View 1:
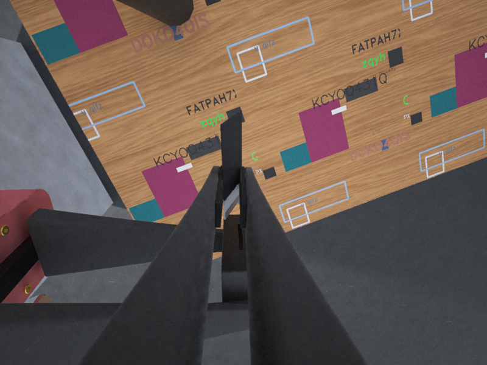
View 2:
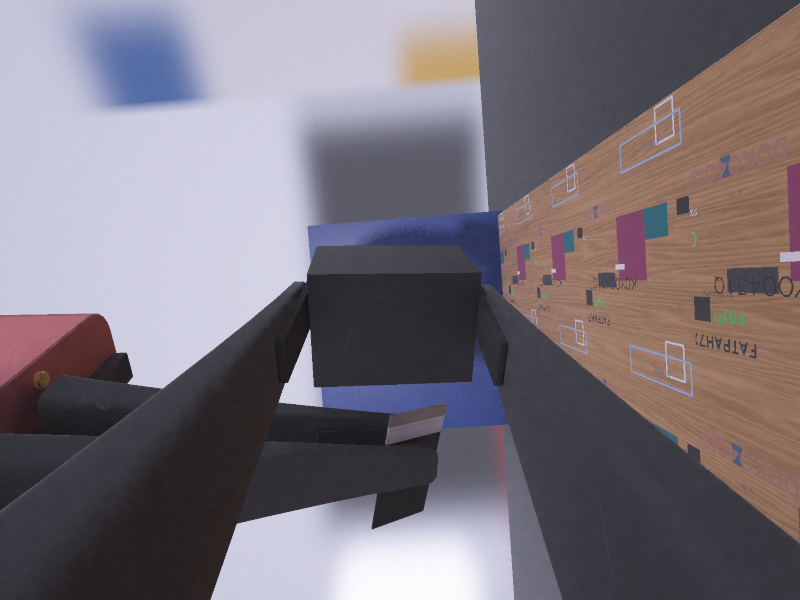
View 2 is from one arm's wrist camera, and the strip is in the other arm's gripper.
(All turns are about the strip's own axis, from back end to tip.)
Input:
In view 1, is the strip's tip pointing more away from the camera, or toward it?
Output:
Away

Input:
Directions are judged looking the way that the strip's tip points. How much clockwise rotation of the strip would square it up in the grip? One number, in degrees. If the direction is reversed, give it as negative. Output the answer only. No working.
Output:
-23

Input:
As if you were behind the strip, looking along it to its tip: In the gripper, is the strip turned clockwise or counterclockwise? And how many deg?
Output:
Clockwise, 23 deg

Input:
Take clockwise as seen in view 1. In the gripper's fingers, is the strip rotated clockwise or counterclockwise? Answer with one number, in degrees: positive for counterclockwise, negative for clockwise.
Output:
-23
